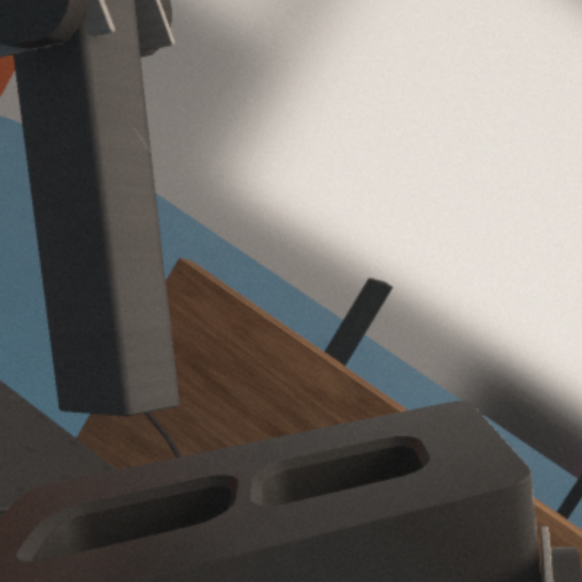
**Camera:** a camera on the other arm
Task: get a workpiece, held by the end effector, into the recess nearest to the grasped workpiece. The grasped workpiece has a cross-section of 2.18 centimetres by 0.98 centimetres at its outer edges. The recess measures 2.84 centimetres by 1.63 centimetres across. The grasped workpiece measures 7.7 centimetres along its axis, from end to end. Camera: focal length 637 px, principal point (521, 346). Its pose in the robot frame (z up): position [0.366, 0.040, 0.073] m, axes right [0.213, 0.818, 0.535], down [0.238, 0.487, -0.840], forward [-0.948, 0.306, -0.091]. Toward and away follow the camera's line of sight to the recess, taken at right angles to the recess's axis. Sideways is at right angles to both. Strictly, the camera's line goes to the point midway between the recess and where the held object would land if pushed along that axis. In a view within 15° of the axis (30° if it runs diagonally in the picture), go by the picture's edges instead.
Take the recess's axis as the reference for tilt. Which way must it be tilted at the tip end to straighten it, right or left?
right
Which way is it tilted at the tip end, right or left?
left
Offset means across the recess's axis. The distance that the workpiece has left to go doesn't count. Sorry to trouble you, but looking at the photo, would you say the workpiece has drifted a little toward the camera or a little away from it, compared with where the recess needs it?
away
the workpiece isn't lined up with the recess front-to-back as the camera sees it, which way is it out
back, away from the camera
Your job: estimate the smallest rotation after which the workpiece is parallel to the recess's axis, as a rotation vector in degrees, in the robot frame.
[4, 7, 6]
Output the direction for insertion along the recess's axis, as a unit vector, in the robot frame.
[0.00, 0.62, -0.78]
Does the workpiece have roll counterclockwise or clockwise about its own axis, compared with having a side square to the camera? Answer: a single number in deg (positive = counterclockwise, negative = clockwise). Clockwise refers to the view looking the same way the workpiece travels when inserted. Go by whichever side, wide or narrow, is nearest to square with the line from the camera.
27
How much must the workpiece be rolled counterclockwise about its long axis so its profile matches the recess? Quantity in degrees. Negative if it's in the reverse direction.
49
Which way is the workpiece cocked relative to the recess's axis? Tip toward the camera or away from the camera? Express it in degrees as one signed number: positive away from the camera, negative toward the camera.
-7
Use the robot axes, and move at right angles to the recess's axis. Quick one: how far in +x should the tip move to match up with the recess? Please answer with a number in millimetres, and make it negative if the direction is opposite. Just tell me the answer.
9
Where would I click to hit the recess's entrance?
(137, 513)
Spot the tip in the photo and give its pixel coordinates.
(118, 408)
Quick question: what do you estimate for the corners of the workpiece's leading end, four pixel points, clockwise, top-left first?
(55, 411), (113, 401), (183, 405), (125, 417)
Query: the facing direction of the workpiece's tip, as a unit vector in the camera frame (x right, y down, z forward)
[0.06, 0.99, 0.09]
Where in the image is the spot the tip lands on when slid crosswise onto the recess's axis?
(112, 424)
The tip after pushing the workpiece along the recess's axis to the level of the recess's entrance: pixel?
(141, 492)
